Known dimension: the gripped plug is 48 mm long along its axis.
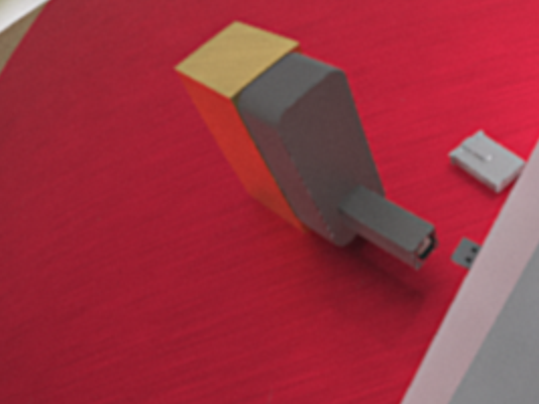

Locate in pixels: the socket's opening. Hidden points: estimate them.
[426, 248]

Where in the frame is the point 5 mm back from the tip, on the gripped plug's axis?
[472, 258]

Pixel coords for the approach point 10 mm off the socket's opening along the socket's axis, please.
[450, 262]

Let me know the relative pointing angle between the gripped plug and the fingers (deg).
62 degrees

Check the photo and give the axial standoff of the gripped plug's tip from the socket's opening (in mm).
11.7 mm

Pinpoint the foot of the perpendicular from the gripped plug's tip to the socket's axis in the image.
[454, 264]

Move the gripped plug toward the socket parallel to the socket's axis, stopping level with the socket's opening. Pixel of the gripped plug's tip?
[431, 235]

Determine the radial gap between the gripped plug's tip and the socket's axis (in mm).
4.5 mm
